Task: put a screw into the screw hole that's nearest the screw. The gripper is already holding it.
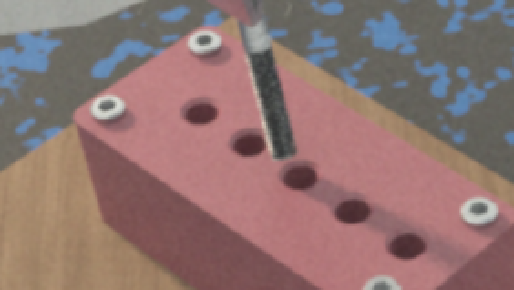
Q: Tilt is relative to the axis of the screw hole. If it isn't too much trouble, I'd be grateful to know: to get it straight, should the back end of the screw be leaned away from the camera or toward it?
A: Toward
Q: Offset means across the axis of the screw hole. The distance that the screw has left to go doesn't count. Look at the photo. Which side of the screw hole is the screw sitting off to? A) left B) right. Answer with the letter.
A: A
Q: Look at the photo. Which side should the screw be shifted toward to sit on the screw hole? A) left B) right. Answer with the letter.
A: B
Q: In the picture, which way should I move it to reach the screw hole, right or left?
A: right
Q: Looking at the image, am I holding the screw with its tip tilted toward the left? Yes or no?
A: No
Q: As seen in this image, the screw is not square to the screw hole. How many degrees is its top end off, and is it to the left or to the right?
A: 5 degrees, to the left
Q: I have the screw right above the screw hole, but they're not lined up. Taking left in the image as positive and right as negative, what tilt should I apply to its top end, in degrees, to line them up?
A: -5°
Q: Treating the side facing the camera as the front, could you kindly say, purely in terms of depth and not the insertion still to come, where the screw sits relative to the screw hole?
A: Behind it
